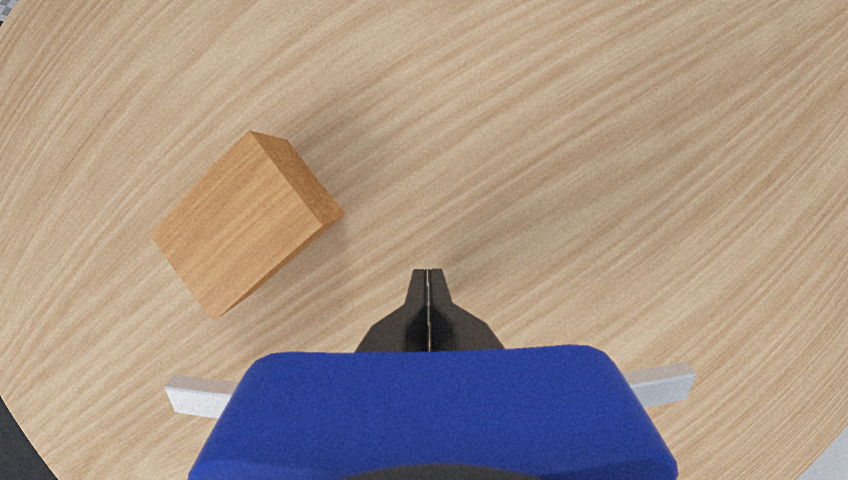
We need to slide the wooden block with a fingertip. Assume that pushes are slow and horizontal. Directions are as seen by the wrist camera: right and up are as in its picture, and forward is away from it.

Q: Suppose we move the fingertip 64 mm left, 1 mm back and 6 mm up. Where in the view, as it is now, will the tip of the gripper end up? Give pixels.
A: (248, 275)

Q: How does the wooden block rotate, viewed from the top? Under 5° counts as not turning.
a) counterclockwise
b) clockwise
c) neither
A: b
